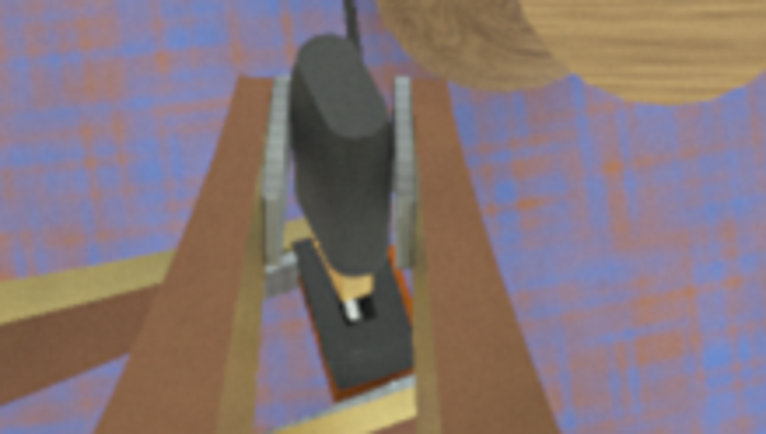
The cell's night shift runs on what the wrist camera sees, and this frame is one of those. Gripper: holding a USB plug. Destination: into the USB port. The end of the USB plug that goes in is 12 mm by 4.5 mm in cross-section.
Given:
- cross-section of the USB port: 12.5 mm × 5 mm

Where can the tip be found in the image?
(341, 263)
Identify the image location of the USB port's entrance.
(351, 287)
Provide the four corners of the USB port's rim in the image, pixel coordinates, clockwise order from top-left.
(325, 257), (356, 247), (377, 317), (346, 327)
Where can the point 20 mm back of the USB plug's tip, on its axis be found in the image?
(341, 192)
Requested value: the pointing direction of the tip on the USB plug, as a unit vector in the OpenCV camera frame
[-0.02, 0.70, 0.71]
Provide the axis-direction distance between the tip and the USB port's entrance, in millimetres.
14.4 mm
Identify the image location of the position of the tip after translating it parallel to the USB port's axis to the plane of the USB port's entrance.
(356, 302)
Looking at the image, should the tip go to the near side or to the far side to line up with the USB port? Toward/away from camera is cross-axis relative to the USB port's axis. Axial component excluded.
far side
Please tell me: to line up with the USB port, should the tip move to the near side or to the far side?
far side
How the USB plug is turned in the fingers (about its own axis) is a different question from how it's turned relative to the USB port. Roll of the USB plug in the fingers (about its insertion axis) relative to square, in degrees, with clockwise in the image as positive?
-24°
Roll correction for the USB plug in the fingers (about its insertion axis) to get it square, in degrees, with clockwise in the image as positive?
24°
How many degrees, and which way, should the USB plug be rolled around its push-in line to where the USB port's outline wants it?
8° clockwise.
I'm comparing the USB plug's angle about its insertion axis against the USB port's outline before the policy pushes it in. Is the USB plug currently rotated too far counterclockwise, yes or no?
Yes.
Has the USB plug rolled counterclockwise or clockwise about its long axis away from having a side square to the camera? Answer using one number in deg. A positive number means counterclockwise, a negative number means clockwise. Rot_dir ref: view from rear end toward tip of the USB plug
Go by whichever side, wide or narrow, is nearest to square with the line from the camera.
+23
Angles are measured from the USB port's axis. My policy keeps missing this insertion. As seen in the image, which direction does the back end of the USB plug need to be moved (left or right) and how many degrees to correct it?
Left, 9 degrees
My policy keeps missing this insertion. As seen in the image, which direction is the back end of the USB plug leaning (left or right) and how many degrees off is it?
Right, 9 degrees
